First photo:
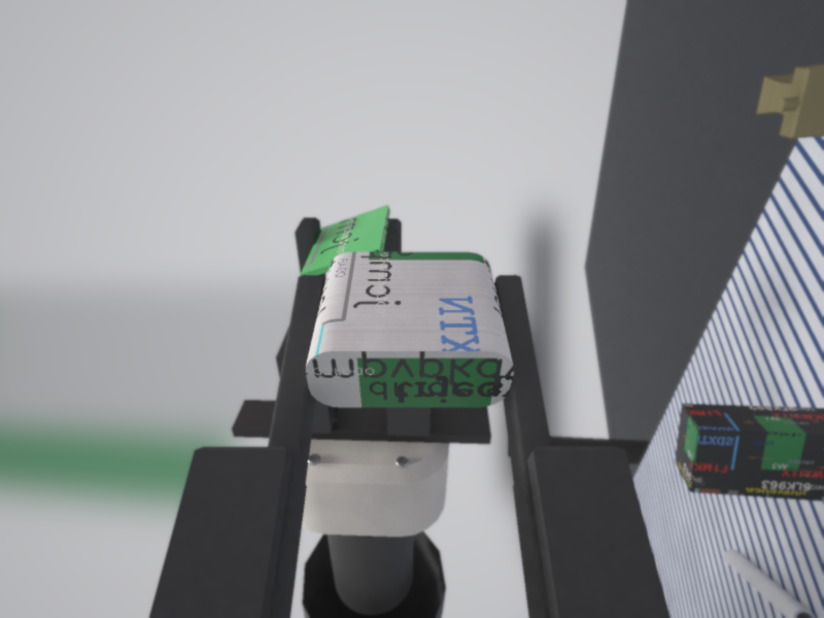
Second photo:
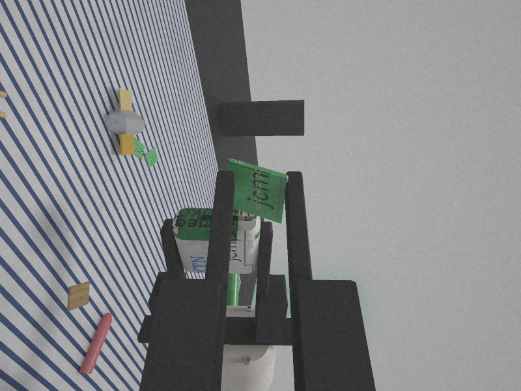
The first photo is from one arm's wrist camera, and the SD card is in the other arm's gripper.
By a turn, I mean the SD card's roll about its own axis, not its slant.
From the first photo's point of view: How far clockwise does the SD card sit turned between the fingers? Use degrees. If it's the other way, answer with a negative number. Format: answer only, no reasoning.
-20
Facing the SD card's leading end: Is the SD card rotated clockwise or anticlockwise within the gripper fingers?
Anticlockwise
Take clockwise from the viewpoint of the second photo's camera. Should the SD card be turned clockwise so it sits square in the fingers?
No
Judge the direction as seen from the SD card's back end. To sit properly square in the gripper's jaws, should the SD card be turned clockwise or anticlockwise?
Anticlockwise
